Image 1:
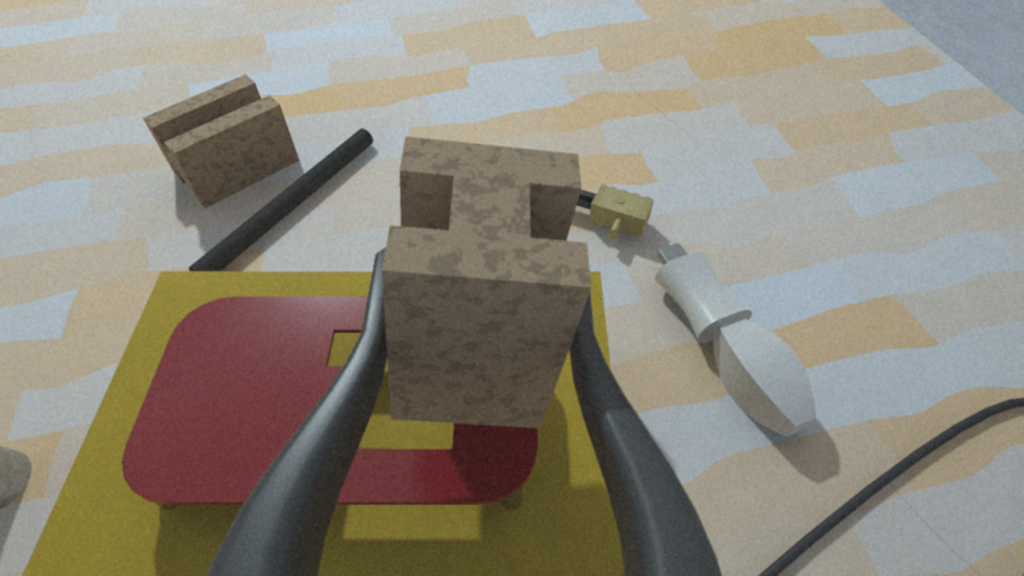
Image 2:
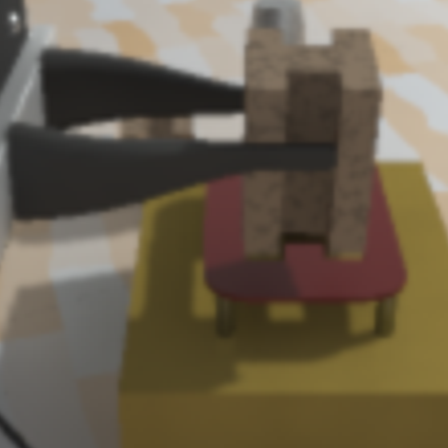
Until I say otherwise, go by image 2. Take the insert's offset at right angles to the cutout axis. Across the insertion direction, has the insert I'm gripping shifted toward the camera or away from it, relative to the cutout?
It has shifted toward the camera.

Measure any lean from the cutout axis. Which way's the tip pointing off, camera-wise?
Away from the camera.
